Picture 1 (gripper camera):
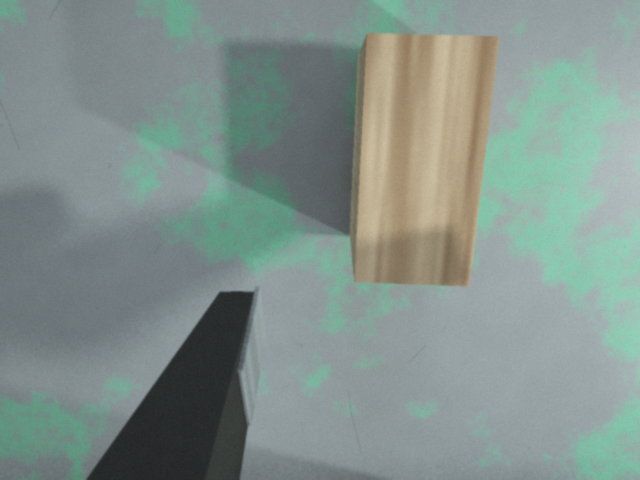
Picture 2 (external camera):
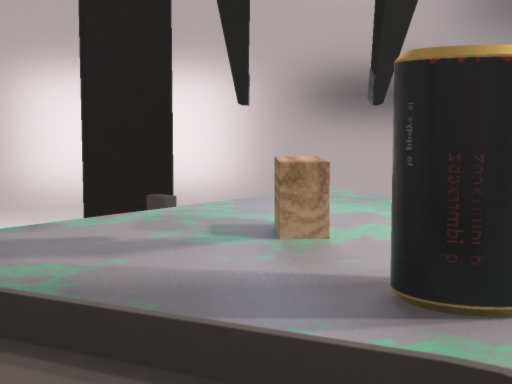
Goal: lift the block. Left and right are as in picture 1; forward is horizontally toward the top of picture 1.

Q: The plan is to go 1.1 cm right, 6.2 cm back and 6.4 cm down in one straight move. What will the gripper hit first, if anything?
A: Nothing
